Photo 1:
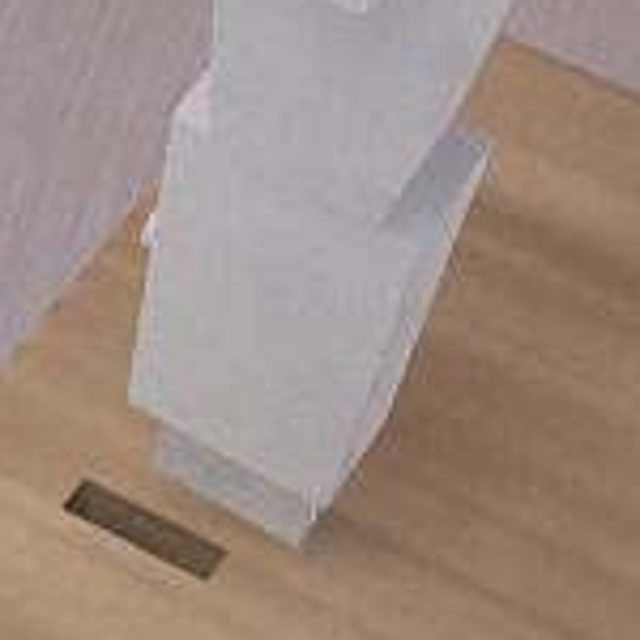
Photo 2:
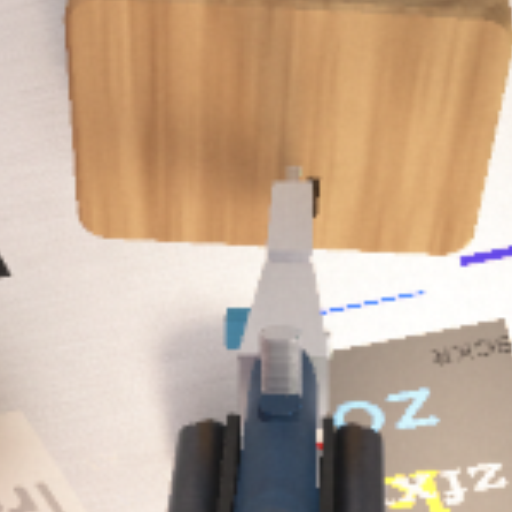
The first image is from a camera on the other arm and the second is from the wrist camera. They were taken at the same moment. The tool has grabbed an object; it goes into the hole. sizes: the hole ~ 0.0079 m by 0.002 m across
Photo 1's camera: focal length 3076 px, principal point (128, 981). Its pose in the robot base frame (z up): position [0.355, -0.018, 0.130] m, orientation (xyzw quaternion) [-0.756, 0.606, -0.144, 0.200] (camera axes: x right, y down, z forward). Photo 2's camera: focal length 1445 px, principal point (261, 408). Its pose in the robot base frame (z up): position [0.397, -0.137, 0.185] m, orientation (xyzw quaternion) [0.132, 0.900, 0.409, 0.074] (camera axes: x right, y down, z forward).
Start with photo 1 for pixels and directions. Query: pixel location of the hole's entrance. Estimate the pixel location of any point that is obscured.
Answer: (144, 529)
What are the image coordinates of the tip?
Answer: (234, 494)
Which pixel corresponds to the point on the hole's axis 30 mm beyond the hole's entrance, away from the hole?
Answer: (128, 37)
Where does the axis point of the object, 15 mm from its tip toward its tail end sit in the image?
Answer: (289, 289)
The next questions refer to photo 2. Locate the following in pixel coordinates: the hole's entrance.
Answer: (311, 197)
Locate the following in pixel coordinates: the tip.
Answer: (293, 187)
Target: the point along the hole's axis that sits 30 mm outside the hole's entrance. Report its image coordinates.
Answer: (311, 342)
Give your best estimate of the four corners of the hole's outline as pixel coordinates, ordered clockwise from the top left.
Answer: (307, 177), (320, 177), (316, 217), (303, 216)
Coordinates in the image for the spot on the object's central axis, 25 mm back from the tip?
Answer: (288, 284)
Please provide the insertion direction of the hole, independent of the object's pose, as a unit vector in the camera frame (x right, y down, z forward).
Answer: [0.03, -0.76, 0.65]
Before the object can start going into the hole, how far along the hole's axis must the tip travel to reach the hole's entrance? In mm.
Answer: 1.3 mm
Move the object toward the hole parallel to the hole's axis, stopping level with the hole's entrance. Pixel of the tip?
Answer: (293, 181)
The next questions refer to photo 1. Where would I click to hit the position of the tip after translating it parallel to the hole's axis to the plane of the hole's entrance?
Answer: (233, 512)
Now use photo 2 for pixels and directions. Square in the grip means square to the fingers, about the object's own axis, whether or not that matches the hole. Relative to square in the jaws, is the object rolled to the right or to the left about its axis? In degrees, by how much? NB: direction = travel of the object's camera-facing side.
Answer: 0.0°
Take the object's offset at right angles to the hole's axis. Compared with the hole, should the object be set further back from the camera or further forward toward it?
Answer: Further back
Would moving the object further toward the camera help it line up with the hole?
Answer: No
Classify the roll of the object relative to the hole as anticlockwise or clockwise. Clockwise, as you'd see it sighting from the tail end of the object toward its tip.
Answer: anticlockwise
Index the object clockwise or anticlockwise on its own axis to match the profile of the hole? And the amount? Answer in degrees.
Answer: 3.2° clockwise
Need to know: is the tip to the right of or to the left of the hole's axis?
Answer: left
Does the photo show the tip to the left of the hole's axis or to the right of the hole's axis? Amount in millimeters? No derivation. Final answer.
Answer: 2.8 mm left
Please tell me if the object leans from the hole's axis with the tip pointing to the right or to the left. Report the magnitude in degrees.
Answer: 1.0° right
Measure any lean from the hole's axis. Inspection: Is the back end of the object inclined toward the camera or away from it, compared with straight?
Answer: The back end is inclined 9.1° toward the camera.
